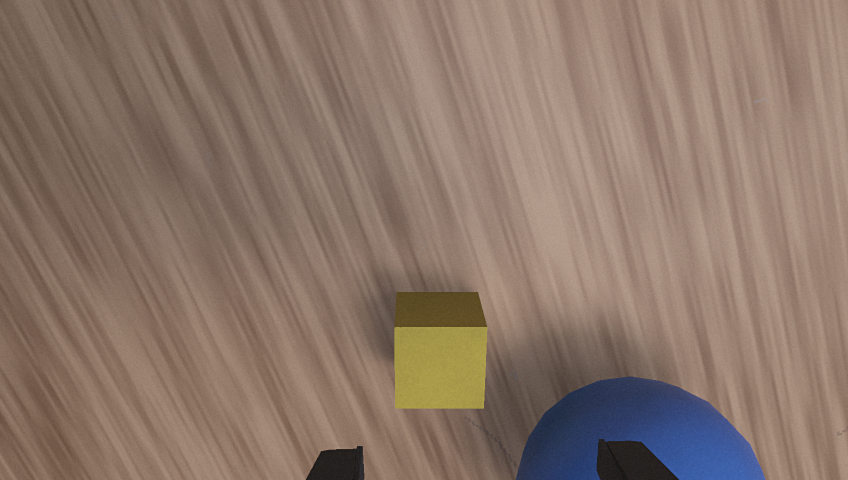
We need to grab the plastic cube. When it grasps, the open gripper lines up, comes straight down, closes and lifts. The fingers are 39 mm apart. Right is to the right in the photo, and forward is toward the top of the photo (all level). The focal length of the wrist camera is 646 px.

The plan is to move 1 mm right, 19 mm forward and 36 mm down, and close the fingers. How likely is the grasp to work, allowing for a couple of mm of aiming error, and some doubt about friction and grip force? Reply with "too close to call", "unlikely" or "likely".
unlikely

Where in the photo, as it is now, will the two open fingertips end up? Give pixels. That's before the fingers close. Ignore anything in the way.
(376, 277) and (560, 272)

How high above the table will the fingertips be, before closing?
24 mm

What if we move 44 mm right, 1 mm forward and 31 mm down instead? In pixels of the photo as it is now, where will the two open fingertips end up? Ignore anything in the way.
(579, 361) and (761, 356)

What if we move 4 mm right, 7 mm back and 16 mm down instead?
(389, 437) and (589, 431)
